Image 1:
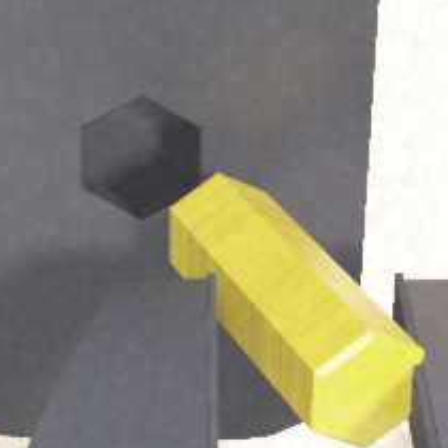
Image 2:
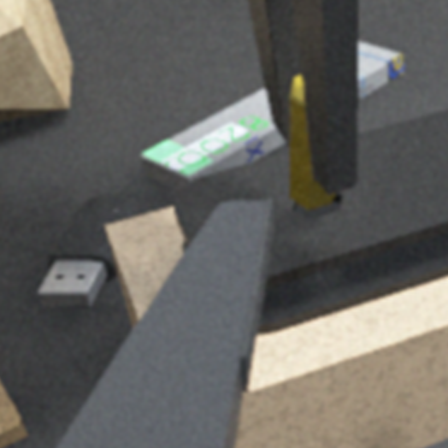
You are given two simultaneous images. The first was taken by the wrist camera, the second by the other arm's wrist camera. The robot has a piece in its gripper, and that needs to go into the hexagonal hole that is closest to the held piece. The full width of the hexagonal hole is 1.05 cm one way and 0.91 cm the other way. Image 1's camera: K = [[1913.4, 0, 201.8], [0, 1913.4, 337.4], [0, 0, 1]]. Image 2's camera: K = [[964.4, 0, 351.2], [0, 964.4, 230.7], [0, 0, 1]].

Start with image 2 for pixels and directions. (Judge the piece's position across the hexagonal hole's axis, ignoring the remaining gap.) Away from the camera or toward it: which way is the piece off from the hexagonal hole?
toward
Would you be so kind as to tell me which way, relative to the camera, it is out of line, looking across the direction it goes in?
Toward the camera
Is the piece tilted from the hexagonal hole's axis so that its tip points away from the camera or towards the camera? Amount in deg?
Away, 21°
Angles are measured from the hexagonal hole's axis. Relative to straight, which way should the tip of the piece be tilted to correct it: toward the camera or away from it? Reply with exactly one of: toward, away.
toward
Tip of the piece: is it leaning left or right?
Left.
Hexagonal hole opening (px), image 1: x=142, y=161
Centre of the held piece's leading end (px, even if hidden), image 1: x=215, y=224
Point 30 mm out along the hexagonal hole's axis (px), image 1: x=129, y=343
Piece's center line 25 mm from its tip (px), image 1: x=356, y=378
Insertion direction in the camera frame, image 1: [0.00, -0.48, 0.88]
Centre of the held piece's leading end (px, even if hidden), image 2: x=311, y=192
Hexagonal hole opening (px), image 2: x=316, y=201
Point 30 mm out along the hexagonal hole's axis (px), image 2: x=300, y=57
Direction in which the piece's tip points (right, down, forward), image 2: [-0.06, 0.57, 0.82]
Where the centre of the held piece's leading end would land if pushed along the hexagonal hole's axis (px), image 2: x=315, y=220
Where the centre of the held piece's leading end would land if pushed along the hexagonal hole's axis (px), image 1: x=215, y=191
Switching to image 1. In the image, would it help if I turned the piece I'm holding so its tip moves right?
Yes
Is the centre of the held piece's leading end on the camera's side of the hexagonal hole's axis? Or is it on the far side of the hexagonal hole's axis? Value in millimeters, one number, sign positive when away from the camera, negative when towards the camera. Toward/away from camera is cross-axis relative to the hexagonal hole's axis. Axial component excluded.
+2.4
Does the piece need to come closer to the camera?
Yes.
